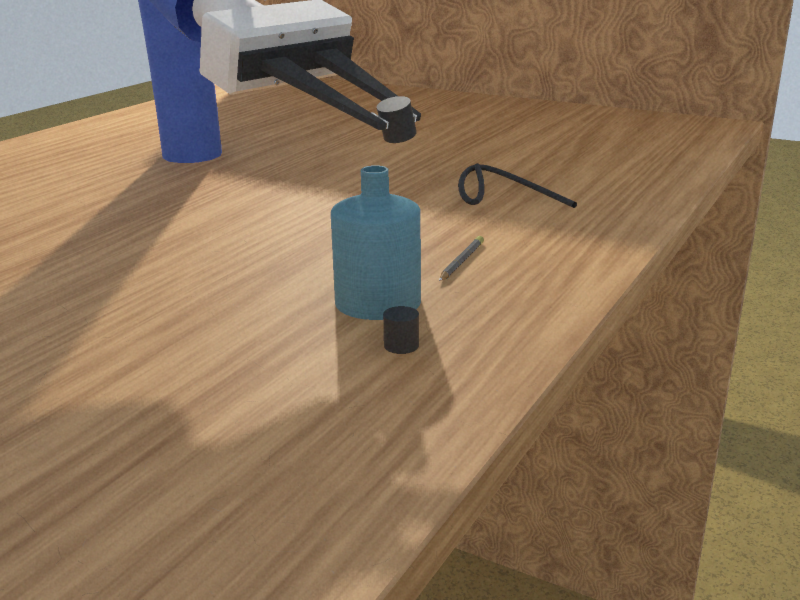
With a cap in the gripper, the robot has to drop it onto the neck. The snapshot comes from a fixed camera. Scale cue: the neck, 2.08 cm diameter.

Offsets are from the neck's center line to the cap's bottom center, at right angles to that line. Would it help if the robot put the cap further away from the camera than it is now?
No
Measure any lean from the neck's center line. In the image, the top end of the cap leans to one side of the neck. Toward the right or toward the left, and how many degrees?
Toward the left, 11°
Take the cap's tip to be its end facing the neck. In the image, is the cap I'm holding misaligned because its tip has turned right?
Yes
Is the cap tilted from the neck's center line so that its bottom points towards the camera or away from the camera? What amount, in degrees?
11 degrees away
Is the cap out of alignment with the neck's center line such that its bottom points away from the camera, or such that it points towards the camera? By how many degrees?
11 degrees away
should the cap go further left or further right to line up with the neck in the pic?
further left
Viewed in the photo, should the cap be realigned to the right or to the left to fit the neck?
Left
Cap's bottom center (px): (400, 135)
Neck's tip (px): (374, 169)
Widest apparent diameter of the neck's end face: 27 px
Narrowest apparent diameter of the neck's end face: 8 px
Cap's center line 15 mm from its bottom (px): (396, 117)
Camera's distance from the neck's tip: 66.0 cm
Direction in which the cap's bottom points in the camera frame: [0.20, 0.79, 0.58]
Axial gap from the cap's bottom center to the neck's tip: 21.4 mm
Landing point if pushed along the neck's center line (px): (400, 163)
